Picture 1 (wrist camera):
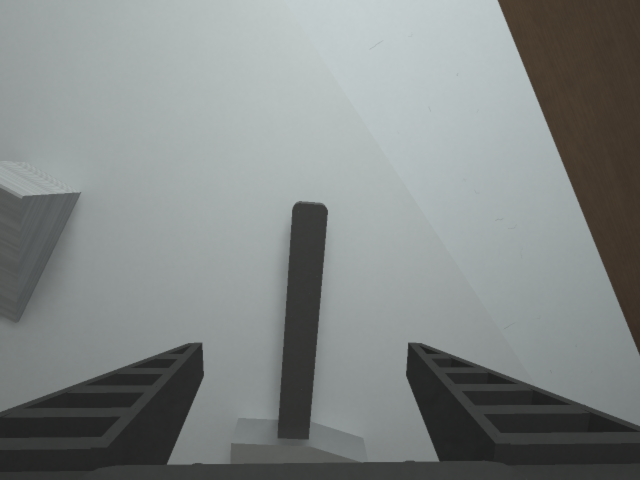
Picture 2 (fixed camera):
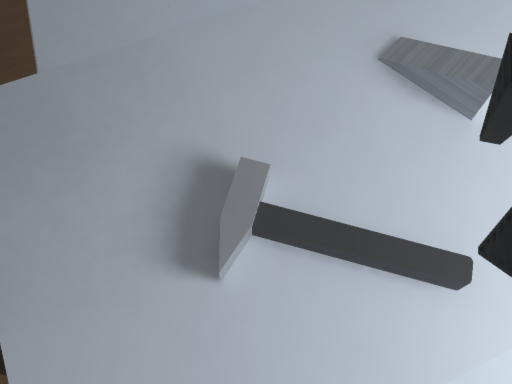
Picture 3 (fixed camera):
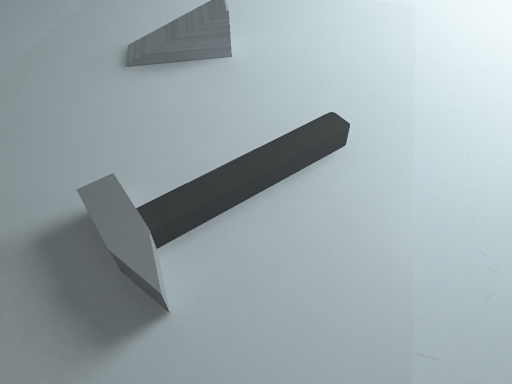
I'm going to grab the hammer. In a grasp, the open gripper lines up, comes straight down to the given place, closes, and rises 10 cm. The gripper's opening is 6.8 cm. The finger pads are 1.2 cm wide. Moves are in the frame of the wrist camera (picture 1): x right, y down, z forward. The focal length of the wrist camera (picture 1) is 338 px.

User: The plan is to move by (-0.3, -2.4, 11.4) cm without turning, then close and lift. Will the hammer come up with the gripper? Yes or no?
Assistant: No
